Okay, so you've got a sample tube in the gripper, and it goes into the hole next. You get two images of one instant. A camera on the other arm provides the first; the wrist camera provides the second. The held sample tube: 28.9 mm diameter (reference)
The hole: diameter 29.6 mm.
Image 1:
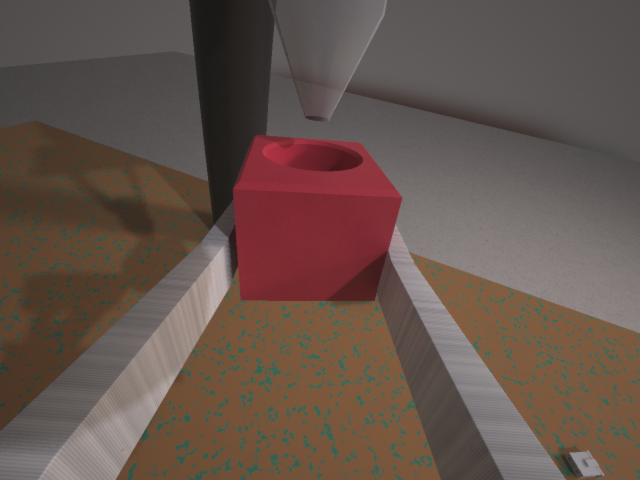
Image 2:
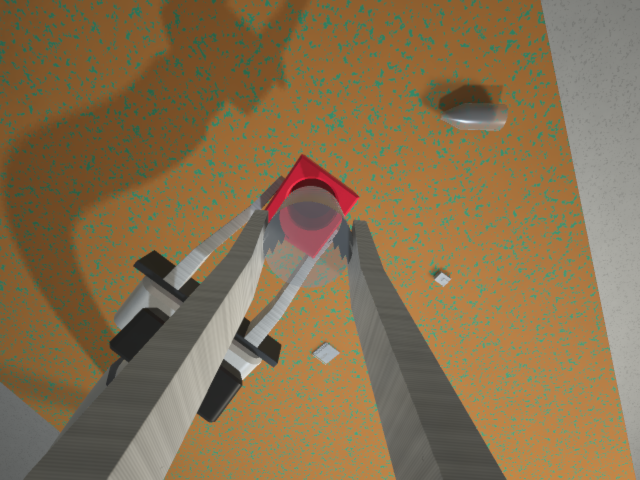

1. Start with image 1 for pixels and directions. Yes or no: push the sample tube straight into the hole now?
Yes. It's lined up and straight, so slide it straight in.
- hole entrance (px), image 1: (313, 153)
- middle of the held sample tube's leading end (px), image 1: (317, 118)
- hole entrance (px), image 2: (311, 204)
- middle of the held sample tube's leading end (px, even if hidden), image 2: (311, 207)
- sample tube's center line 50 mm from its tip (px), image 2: (309, 230)
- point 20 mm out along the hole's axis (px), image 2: (311, 210)
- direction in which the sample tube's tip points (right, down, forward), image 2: [-0.01, -0.28, 0.96]
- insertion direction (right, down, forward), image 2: [-0.01, -0.28, 0.96]
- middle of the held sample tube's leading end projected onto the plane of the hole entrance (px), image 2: (311, 204)
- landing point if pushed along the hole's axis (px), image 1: (314, 153)
